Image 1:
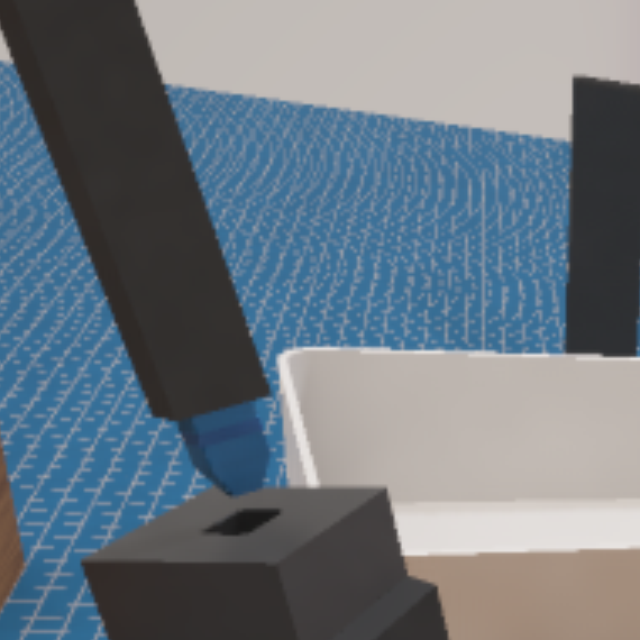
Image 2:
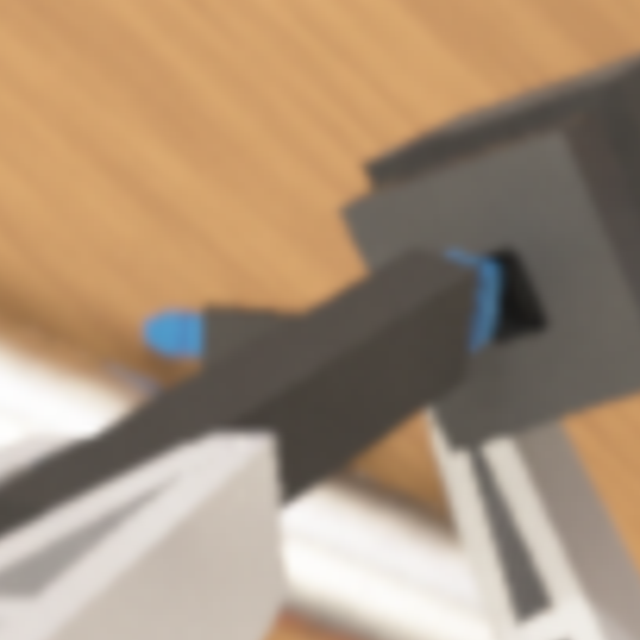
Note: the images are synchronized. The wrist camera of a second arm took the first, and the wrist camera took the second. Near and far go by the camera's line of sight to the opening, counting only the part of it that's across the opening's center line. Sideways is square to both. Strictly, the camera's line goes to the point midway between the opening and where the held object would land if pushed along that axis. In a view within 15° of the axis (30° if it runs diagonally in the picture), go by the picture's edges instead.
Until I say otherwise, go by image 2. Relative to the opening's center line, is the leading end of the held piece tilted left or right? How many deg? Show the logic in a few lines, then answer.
Leading end at [485, 285]
20 mm back along its center line: [338, 380]
If it were straight, that would be at [363, 371]
The difference has a component of 26.9 px left
At about 18.54 px/mm, that's 26.9 / 18.54 = 1.5 mm
Its tail end leans asin(1.5 / 20) = 4° that way, so its leading end points right
So: right, 4°
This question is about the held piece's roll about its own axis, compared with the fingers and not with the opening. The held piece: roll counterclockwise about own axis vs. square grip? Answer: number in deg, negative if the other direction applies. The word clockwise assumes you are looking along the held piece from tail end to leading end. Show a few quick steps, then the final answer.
Across its leading end, its midline runs from [473, 281] to [497, 288]
Square in the fingers, that would run from [473, 284] to [497, 285]
So it's rolled about 14° clockwise
So: -14
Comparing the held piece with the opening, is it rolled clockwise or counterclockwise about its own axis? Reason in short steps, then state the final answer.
Across its leading end, its midline runs from [473, 281] to [497, 288]
Matched to the opening, that would run from [474, 288] to [496, 281]
So it's rolled about 33° clockwise
So: clockwise
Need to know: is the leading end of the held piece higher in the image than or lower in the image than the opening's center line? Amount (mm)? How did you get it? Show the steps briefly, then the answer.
Leading end at [485, 285], opening at [504, 297]
Gap along the axis ≈ 2.0 mm
Pushed straight in, it lands at [496, 277]
Its miss has a component of 19.4 px up in the image
Scale that way ≈ 15.98 px/mm
Offset = 19.4 / 15.98 = 1.2 mm
So: higher, 1.2 mm
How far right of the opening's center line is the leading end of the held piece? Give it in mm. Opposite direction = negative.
-0.4
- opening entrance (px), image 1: [242, 521]
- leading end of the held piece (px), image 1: [244, 491]
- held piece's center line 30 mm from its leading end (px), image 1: [85, 61]
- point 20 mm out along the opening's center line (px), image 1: [161, 250]
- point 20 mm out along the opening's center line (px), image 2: [386, 383]
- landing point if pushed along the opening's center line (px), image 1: [251, 515]
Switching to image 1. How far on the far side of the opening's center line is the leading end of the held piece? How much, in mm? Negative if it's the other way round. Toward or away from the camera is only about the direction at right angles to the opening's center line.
1.0
